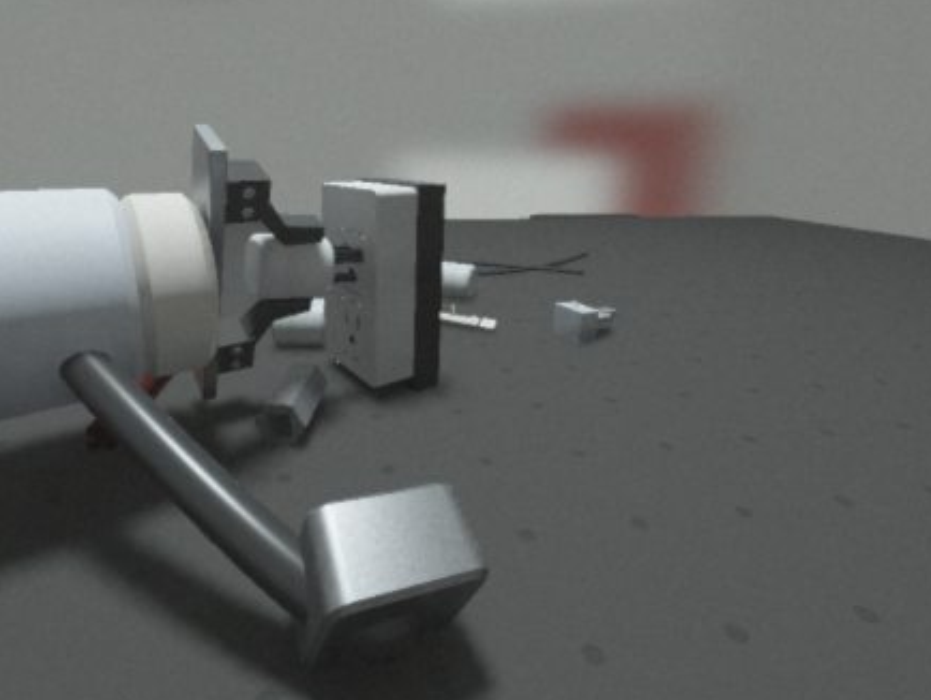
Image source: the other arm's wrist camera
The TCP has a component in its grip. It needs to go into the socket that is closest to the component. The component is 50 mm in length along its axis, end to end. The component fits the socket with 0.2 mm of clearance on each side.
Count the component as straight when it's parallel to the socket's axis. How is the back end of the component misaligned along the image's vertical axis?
Tilted up

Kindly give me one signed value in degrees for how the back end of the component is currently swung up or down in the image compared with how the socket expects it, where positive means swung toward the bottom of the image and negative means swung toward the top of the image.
-6°

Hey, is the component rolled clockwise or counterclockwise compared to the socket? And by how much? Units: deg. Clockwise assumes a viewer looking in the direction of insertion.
Can't tell exactly from this view: somewhere between 9° clockwise and 21° counterclockwise. I'd look again from closer, or from another side.

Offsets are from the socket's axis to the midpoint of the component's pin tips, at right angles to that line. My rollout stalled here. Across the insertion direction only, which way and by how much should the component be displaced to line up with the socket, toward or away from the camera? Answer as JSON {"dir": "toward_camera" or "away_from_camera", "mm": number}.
{"dir": "away_from_camera", "mm": 6.3}

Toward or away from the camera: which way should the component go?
Away from the camera

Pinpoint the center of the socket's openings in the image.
(351, 261)

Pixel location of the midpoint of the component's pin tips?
(356, 265)

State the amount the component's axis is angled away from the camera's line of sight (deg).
62°

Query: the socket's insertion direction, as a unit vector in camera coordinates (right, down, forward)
[0.84, -0.13, 0.53]

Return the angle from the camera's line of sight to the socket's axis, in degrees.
62°

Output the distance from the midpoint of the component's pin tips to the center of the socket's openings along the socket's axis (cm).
0.12 cm

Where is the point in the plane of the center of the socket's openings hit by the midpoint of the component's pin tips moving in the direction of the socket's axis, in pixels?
(358, 265)

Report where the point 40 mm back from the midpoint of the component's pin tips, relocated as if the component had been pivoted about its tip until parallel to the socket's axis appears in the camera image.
(276, 276)
